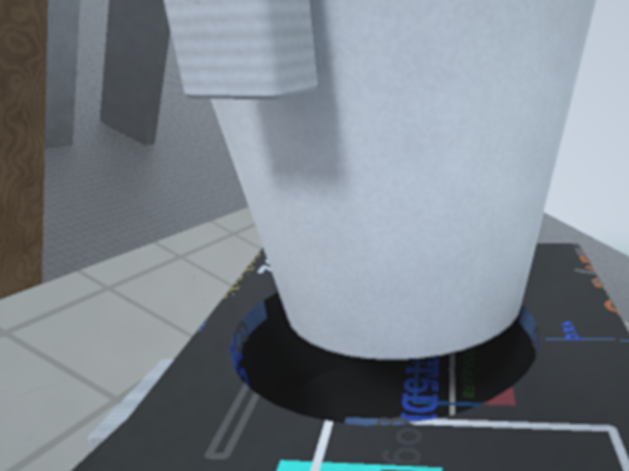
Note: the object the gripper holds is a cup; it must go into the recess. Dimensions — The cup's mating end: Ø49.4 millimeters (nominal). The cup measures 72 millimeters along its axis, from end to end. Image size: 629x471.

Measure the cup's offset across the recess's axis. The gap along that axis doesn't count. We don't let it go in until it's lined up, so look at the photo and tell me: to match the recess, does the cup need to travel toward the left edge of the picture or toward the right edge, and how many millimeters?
Toward the left edge, 4.1 mm
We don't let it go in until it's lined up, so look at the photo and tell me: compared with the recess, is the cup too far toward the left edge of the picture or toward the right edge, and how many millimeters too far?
Toward the right edge, 4.1 mm
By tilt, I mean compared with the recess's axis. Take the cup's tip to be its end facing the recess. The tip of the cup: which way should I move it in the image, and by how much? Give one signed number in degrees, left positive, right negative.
2°
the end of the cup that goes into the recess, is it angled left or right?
right
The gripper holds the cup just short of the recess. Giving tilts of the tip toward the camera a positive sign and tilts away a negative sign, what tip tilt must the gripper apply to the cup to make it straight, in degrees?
-2°
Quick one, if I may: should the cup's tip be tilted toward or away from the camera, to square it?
Away
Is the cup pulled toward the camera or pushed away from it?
pushed
